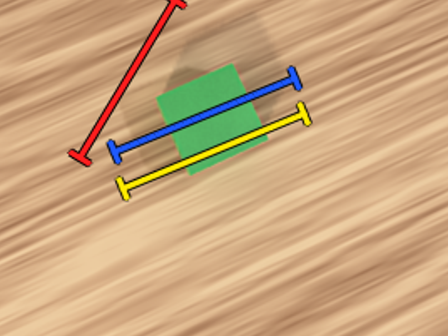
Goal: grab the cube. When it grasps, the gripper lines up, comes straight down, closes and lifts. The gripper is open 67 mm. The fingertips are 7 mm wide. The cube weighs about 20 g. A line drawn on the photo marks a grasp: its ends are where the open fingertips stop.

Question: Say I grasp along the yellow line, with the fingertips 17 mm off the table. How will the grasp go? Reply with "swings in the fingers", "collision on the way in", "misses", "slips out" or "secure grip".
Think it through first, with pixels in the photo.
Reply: Open fingertips: (122, 188) and (303, 113)
Way in: clear.
The fingers overlap it by 11 mm from their tips.
Width at the pads: 27 mm
Once gripped, the pads press on it head-on.
Weight: about 20 g
Center of mass: (209, 121), 11 mm horizontally from the middle of where it's gripped
The pads can hold that.
Answer: secure grip
